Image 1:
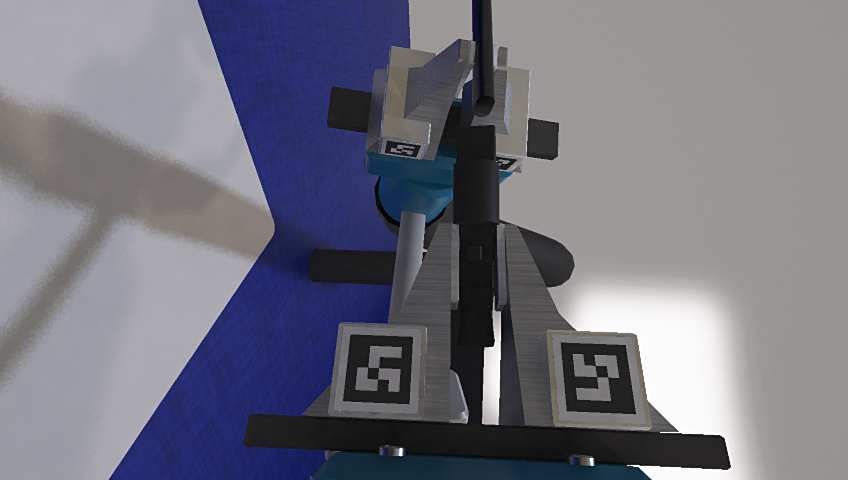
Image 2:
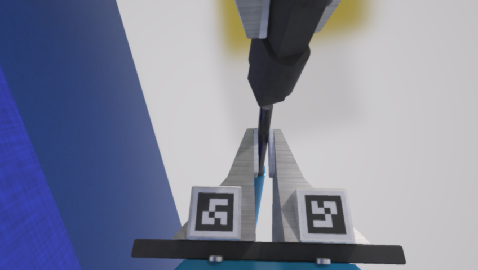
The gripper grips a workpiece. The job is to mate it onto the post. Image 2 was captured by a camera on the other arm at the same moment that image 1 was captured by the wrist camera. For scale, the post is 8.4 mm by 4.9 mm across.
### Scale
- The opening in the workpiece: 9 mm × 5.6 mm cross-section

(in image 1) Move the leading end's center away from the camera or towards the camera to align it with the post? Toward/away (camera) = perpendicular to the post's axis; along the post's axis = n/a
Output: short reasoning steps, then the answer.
Image 1: leading end at [477, 135], post at [483, 106]
Image 2: leading end at [265, 89], post at [266, 102]
Let g be the gap along the axis, d the offset away from image 1's camera, and s the offset to the right in image 1
s ≈ -1.9 mm
In image 1 it looks 7.2 mm out along the axis: 0.75 g + 0.66 d + 0.01 s = 7.2
In image 2 it looks 4.7 mm out along the axis: 0.74 g - 0.61 d + 0.29 s = 4.7
Solving: g = 8.3 mm, d = 1.5 mm
Final answer: towards
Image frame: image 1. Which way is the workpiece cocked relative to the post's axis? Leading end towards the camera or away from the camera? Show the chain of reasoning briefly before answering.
If it were straight, the workpiece would be seen about 52° from end-on
It's seen about 69° from end-on
Its back end leans 69 - 52 = 17° away from the camera, so its leading end points towards the camera
Final answer: towards
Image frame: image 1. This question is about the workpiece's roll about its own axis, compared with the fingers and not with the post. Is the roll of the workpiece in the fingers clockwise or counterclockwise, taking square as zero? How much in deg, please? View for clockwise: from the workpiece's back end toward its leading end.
9° counterclockwise
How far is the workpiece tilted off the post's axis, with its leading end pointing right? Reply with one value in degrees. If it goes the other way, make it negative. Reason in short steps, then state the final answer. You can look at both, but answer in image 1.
Leading end at [477, 135]
50 mm back along its center line: [476, 324]
If it were straight, that would be at [479, 318]
The difference has a component of 3.0 px left
At about 4.26 px/mm, that's 3.0 / 4.26 = 0.7 mm
Its back end leans asin(0.7 / 50) = 1° that way, so its leading end points right
Final answer: 1
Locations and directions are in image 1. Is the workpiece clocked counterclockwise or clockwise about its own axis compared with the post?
counterclockwise
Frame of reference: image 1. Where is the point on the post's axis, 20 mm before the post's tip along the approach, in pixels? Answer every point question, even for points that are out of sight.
[484, 168]
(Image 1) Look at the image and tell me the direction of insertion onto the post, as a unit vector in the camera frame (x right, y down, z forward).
[0.04, -0.91, 0.41]
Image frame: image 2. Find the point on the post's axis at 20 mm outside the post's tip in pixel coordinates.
[272, 57]
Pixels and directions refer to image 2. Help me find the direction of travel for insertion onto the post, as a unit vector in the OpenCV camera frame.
[0.00, 0.64, 0.77]
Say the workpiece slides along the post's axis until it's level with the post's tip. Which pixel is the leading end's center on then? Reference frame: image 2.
[263, 106]
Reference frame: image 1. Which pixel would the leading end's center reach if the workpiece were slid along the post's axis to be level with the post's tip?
[476, 110]
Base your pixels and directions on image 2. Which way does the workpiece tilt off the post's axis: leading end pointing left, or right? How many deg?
6° left
